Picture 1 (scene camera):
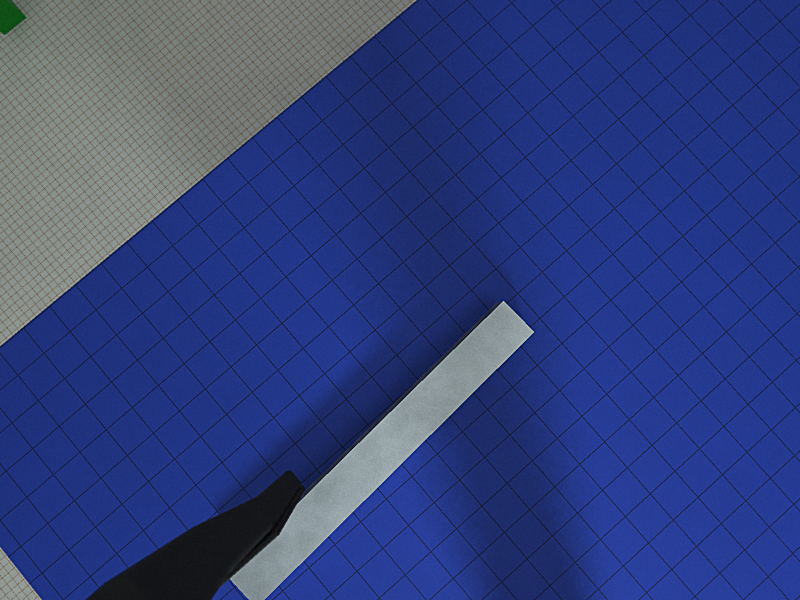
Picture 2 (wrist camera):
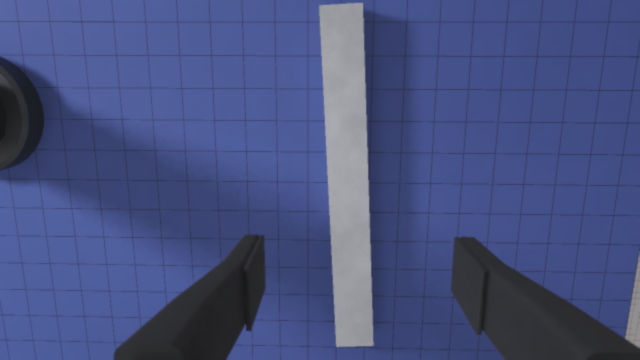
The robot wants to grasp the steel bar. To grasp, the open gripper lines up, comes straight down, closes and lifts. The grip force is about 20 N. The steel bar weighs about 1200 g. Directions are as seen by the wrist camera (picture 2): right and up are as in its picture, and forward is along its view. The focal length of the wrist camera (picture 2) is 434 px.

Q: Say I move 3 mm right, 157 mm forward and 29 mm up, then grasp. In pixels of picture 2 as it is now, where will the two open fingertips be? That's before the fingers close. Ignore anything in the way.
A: [296, 183] and [392, 184]

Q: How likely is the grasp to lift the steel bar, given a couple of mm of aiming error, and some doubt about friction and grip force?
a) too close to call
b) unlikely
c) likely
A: c
